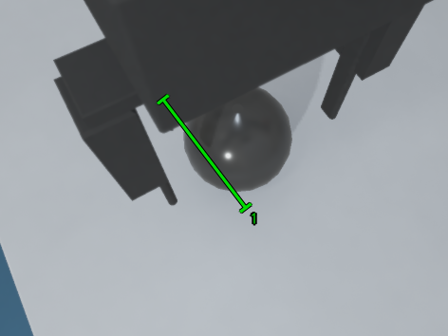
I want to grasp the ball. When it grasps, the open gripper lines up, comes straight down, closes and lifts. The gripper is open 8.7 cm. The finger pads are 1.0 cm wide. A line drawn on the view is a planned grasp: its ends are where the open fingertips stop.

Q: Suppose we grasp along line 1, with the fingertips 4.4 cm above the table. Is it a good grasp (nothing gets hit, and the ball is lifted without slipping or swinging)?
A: No.
